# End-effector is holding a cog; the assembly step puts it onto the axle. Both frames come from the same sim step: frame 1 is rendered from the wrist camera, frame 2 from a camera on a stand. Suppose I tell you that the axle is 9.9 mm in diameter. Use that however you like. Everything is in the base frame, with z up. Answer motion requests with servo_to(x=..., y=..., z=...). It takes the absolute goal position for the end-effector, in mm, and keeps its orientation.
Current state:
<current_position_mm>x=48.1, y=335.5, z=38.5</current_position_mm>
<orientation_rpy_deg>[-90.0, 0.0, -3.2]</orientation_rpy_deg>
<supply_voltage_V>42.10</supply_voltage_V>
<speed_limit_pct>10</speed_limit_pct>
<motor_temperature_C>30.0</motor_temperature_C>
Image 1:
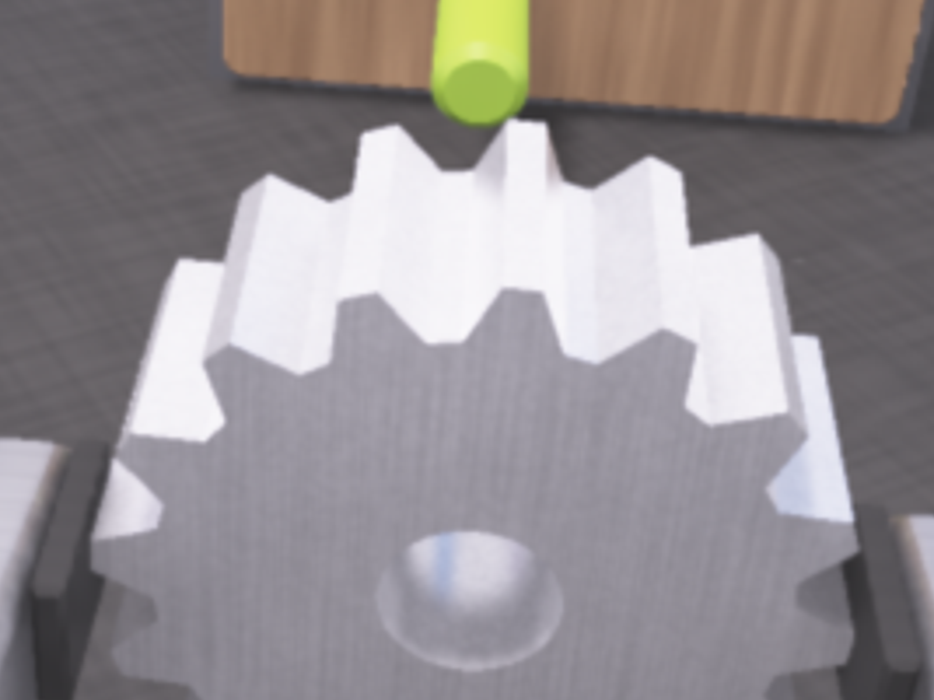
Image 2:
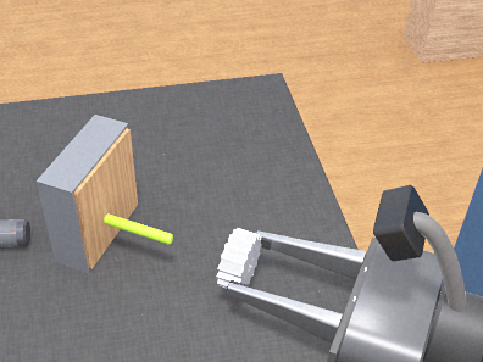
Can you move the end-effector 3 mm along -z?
servo_to(x=48.1, y=335.5, z=35.5)
